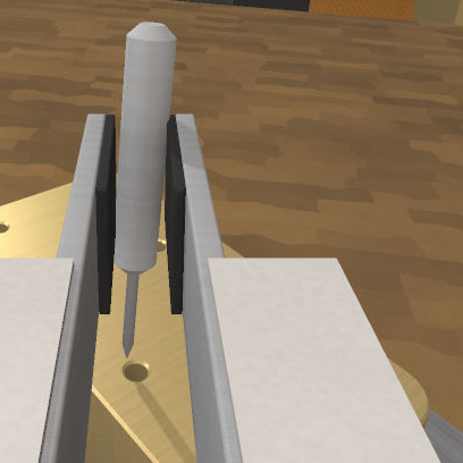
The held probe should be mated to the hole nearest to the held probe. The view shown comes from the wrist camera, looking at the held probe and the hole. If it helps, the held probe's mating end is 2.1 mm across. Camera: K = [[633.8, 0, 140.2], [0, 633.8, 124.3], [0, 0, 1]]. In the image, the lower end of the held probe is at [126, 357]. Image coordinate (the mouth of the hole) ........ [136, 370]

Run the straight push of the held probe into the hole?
Not yet. Swing the held probe's upper end 8 deg nearer to the camera, pivoting on its lower end. Move the held probe 1.9 mm to the right and 1.2 mm nearer to the camera. Then slide it straight in.

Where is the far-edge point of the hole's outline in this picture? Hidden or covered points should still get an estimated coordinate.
[136, 361]

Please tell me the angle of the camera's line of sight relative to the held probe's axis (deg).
52 deg

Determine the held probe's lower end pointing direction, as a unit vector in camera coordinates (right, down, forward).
[-0.07, 0.95, 0.31]

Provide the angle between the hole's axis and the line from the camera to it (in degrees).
43 deg

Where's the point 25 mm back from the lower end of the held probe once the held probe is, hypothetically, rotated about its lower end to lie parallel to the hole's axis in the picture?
[132, 248]

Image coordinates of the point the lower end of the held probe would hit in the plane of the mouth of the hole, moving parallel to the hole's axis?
[126, 364]

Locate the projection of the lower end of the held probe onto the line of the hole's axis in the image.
[136, 363]
